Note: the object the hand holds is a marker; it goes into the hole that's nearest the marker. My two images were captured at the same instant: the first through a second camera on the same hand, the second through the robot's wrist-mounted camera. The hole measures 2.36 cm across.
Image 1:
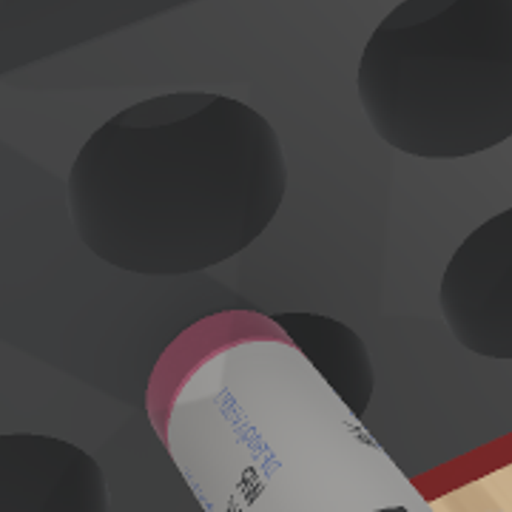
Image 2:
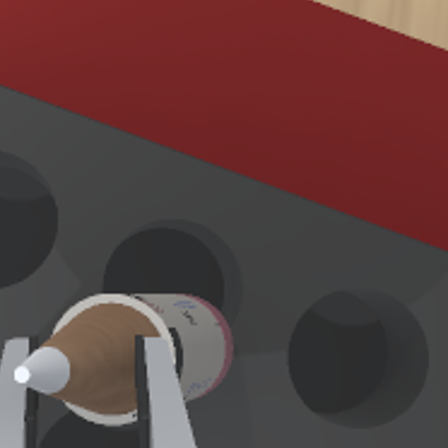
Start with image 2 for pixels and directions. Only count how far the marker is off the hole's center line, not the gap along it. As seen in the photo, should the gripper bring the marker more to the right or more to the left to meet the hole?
It should bring it more to the left.
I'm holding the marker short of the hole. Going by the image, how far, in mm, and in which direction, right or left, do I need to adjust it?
1 mm, left
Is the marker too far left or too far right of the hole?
right
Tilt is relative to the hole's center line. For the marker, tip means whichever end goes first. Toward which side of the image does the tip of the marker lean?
Right
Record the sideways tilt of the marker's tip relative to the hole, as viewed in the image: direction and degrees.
Right, 15°
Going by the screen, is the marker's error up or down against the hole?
The error is down on the screen.
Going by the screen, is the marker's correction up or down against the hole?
The correction is up on the screen.
